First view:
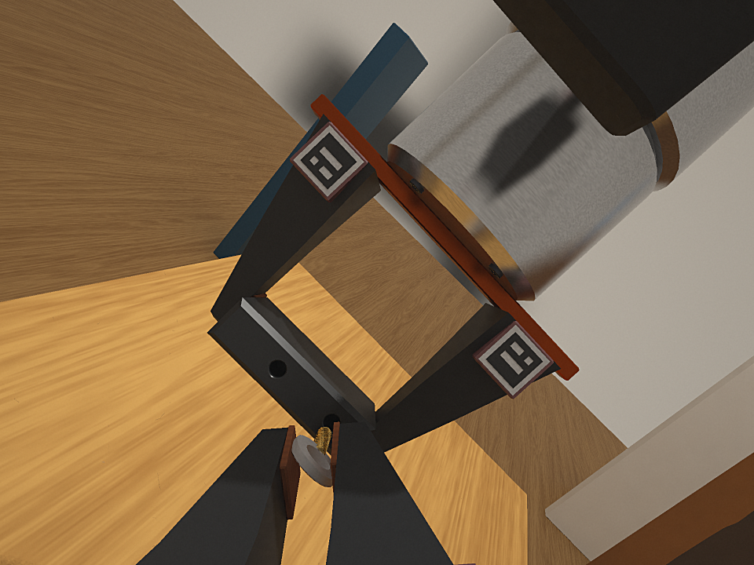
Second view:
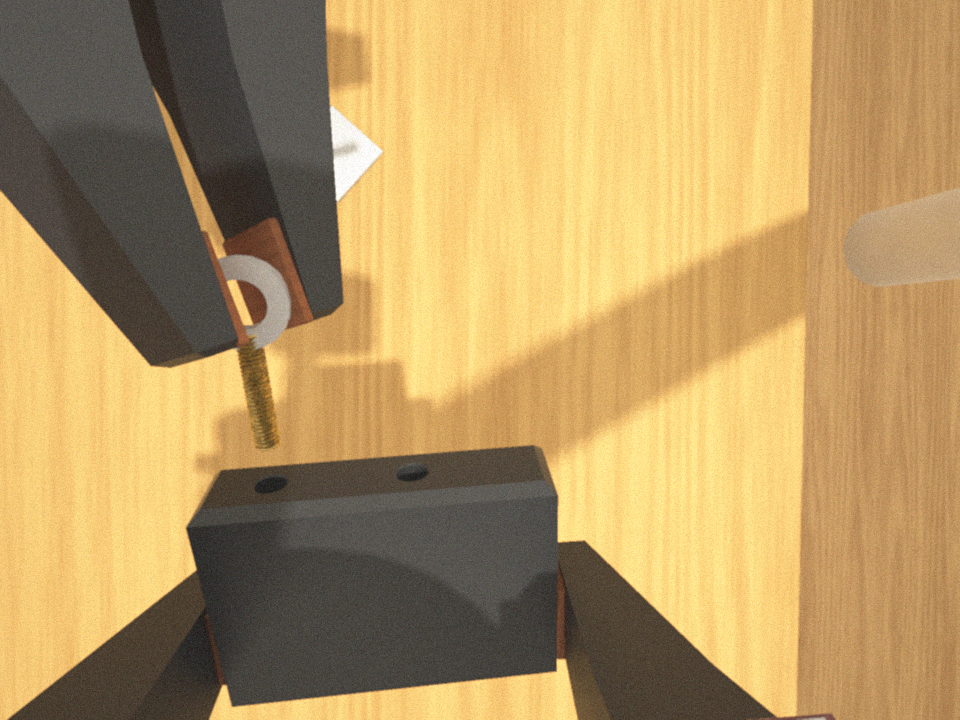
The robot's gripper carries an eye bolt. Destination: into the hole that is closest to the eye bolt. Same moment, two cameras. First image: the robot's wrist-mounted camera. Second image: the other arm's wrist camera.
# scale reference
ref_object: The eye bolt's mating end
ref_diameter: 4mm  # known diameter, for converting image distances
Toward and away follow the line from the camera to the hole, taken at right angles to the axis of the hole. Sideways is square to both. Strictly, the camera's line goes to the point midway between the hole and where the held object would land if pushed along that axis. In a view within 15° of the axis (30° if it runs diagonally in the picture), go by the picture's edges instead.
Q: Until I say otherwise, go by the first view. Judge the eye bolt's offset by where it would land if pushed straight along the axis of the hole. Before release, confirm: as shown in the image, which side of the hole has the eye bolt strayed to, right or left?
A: Left
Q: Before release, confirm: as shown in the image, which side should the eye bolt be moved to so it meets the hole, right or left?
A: Right
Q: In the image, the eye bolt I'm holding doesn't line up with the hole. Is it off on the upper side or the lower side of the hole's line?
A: lower
